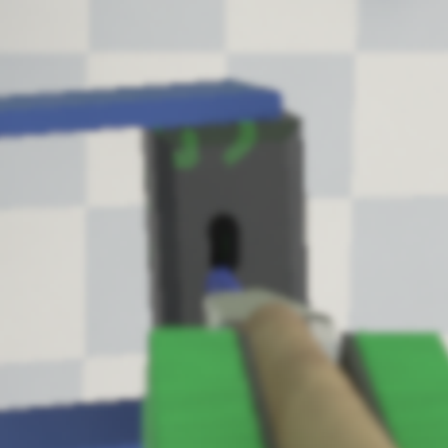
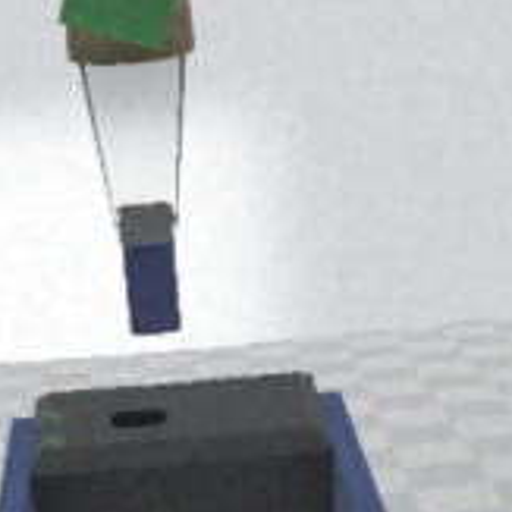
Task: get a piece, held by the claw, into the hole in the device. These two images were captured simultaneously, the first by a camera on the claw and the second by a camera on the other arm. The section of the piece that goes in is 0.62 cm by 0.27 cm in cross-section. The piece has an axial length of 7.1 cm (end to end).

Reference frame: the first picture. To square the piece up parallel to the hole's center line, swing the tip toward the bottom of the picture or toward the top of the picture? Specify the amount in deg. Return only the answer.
0.0°

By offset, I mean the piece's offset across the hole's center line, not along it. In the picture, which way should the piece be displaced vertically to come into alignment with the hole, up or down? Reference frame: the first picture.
Up

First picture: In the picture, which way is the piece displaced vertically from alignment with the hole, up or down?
Down
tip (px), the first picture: [220, 298]
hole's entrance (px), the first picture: [223, 244]
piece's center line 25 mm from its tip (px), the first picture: [260, 357]
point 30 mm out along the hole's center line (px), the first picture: [270, 300]
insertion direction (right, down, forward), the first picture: [0.03, -0.13, 0.99]
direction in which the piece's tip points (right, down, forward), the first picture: [0.03, -0.13, 0.99]
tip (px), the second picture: [155, 330]
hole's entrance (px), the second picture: [138, 418]
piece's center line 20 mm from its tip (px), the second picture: [141, 168]
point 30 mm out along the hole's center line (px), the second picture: [114, 191]
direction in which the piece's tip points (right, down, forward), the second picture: [0.06, 0.94, 0.32]
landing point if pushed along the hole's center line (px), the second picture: [165, 426]
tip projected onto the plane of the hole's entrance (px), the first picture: [203, 274]
